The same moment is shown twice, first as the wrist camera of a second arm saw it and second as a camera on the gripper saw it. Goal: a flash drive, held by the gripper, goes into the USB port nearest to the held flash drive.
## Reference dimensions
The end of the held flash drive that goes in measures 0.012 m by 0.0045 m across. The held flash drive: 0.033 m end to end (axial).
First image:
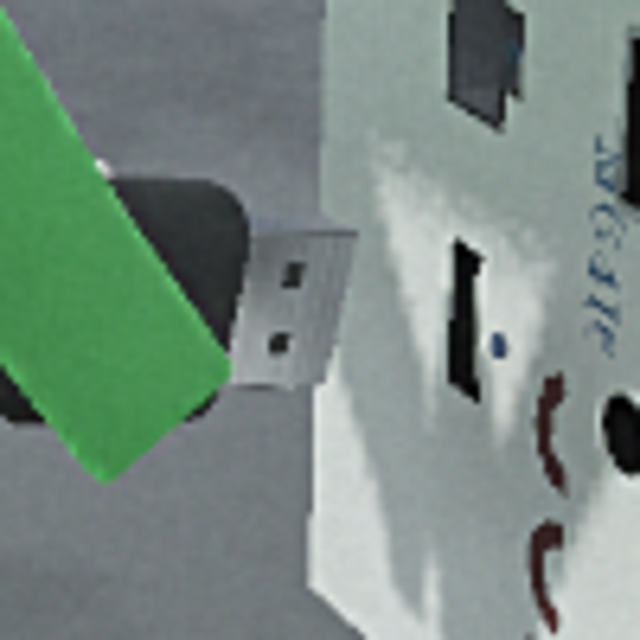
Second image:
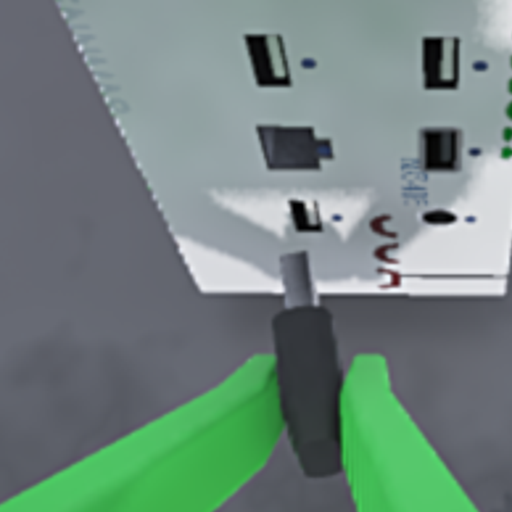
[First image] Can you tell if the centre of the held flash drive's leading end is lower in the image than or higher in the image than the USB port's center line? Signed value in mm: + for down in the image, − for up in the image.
-3.5

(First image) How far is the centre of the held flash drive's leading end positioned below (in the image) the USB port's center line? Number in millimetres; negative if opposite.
-3.5

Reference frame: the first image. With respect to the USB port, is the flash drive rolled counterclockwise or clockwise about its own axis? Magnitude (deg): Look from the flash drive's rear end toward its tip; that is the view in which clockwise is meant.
2° counterclockwise
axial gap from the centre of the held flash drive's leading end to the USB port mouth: 12.3 mm
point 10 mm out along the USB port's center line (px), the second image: (302, 271)
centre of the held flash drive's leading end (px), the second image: (299, 274)
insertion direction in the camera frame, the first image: [0.88, -0.15, 0.45]
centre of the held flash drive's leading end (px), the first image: (325, 299)

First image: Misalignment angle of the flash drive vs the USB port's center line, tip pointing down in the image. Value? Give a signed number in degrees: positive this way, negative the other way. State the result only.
8

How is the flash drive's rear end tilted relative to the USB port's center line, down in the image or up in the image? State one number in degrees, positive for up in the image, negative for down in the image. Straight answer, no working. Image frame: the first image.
8
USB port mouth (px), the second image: (305, 216)
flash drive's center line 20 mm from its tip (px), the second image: (311, 379)
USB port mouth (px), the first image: (465, 320)
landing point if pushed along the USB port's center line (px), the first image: (468, 272)

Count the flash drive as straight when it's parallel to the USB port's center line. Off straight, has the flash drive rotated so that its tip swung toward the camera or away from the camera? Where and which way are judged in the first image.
Away from the camera

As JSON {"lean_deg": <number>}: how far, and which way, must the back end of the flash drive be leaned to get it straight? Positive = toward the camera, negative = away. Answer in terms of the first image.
{"lean_deg": -16}

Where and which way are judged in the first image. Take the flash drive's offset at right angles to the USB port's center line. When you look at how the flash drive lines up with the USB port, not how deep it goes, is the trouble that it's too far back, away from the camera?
No

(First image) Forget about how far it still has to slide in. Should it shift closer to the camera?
No
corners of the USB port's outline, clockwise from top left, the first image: (453, 235), (485, 257), (478, 405), (447, 381)
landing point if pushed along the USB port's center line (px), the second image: (303, 205)

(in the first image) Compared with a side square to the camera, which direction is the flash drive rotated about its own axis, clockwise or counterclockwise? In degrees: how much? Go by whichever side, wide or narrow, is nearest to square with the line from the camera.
19° clockwise
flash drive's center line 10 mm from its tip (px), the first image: (221, 299)

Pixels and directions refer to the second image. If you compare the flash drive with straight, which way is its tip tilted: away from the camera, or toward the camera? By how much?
Away from the camera, 15 degrees
